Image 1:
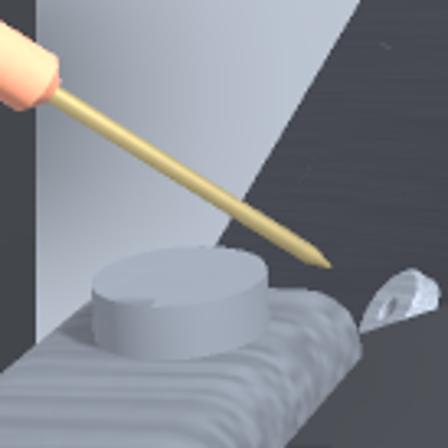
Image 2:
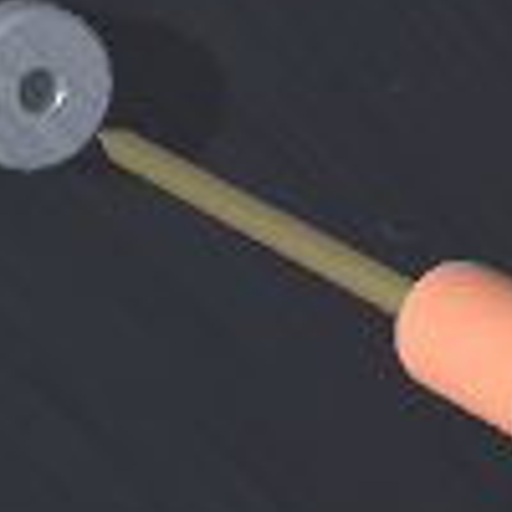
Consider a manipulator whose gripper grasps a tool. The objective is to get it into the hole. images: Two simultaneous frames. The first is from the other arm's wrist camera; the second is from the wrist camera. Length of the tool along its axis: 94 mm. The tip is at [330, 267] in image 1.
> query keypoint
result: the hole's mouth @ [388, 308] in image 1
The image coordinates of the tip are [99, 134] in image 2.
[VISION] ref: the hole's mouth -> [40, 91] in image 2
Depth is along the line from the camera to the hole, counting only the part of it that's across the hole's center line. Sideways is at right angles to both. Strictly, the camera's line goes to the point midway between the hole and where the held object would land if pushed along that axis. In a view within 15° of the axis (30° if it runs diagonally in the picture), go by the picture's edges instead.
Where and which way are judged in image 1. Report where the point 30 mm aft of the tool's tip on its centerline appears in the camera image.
[89, 116]

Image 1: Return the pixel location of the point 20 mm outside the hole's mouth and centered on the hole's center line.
[231, 210]

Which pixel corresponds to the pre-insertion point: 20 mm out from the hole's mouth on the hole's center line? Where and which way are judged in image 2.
[216, 196]

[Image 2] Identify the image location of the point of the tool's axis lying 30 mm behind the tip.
[382, 286]

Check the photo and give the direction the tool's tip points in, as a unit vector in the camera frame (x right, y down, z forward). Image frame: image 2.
[-0.56, -0.35, 0.75]

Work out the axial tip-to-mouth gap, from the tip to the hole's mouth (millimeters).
7.9 mm

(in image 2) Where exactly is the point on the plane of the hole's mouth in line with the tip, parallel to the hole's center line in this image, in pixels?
[34, 95]

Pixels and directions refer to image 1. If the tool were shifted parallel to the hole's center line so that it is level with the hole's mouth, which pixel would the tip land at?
[390, 305]

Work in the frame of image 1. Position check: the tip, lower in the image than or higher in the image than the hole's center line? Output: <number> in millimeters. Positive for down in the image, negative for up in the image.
-0.4

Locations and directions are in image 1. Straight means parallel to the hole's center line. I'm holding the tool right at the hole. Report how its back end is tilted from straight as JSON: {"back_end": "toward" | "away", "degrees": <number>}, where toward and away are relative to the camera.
{"back_end": "toward", "degrees": 3}

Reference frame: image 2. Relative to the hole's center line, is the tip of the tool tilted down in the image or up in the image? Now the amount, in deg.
down, 1°
